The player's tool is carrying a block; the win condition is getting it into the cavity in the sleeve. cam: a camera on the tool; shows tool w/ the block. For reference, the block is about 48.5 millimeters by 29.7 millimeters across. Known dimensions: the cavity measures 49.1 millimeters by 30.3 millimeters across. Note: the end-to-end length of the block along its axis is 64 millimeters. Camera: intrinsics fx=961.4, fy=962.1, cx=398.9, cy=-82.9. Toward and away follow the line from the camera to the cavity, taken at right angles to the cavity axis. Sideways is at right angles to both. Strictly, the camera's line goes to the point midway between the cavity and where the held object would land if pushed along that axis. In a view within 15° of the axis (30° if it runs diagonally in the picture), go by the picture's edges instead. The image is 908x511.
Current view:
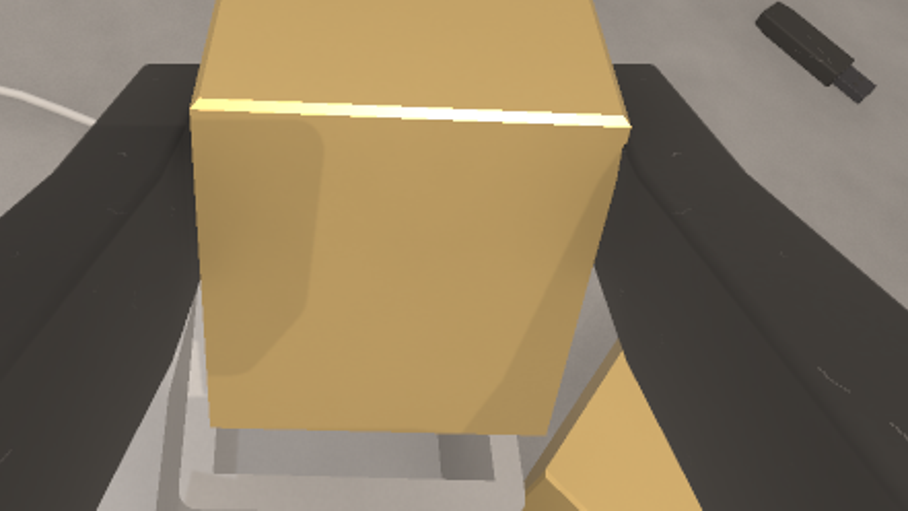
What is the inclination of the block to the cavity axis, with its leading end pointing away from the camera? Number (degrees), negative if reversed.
-2.1

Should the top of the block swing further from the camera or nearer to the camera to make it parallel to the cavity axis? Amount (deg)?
Nearer, 2.1 degrees

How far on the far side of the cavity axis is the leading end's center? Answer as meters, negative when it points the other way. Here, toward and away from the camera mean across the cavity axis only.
-0.006

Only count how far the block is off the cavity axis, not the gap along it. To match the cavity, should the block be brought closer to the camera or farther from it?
Farther

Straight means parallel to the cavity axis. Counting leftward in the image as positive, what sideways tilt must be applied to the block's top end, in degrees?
-13.5°

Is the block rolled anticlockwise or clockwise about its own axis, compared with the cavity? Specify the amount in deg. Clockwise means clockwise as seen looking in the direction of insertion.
Clockwise, 4.4 degrees

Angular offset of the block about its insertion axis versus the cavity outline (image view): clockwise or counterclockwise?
clockwise

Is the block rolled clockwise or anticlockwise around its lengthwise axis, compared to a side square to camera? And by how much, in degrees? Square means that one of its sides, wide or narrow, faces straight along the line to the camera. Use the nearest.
Anticlockwise, 4.9 degrees
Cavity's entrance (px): (355, 385)
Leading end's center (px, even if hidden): (379, 341)
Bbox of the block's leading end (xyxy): [217, 261, 538, 433]
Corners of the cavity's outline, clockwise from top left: (225, 296), (473, 312), (495, 480), (212, 473)
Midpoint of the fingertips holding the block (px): (399, 145)
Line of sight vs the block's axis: 33.7 degrees
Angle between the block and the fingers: 70.7 degrees
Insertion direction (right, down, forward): [-0.26, 0.73, 0.63]
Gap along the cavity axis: 0.028 m
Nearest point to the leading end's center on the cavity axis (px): (397, 310)
